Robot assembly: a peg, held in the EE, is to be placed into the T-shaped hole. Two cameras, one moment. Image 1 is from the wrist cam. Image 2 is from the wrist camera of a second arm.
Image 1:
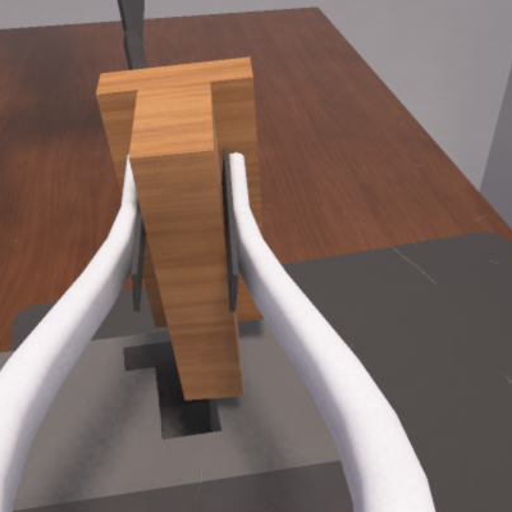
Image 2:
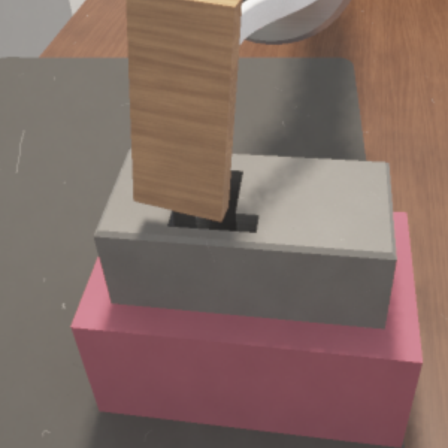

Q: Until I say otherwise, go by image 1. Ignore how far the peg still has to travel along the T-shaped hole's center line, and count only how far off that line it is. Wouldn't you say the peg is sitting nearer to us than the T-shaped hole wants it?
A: No
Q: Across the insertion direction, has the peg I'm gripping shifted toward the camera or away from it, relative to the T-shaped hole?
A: It has shifted away from the camera.
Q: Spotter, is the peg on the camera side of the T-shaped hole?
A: No
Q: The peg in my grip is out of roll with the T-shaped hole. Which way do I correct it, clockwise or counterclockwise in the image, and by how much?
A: Counterclockwise, by 8°.
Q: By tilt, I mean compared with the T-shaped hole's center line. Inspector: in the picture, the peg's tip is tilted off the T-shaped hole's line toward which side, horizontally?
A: Right
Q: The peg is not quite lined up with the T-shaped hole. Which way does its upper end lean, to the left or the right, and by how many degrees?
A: To the left, 4°
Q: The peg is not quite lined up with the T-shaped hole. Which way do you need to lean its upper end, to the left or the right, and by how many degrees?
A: To the right, 4°
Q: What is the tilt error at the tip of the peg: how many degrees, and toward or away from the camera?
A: 6° away from the camera
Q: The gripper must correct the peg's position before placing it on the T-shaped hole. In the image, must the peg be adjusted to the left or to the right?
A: To the left
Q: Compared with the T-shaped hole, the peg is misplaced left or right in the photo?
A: Right
